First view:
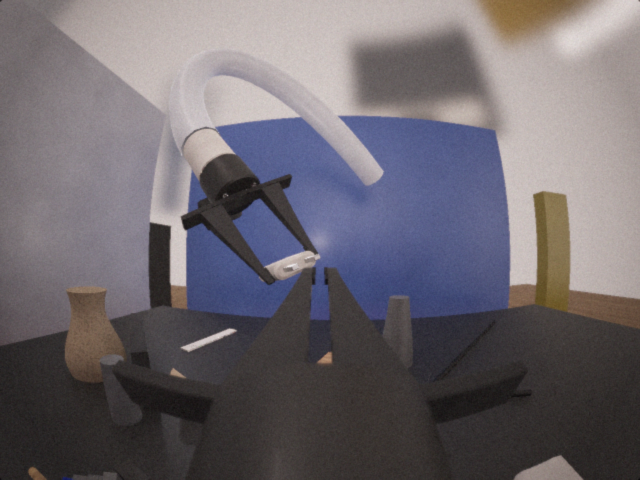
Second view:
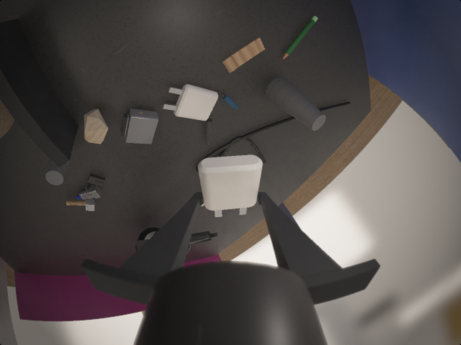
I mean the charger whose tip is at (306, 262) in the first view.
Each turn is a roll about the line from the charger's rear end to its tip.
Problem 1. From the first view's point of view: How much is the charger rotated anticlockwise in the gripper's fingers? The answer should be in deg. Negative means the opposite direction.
-7
